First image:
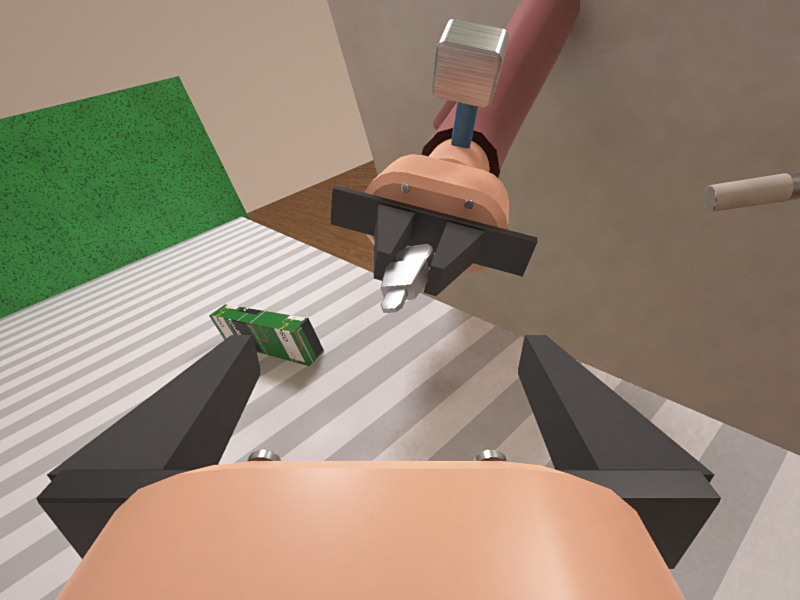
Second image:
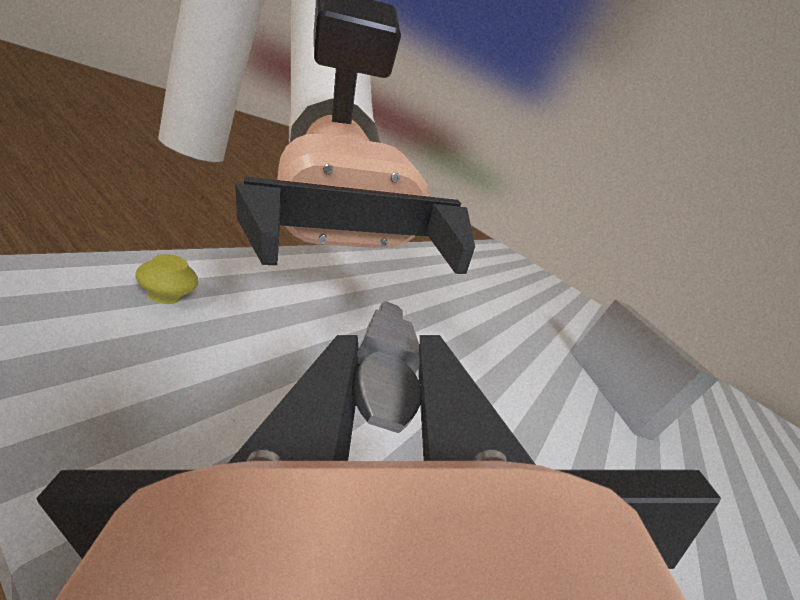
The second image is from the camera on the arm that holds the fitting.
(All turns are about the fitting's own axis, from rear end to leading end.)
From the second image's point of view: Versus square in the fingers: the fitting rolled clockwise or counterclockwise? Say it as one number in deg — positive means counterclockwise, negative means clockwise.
-25
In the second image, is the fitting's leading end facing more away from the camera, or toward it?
Away
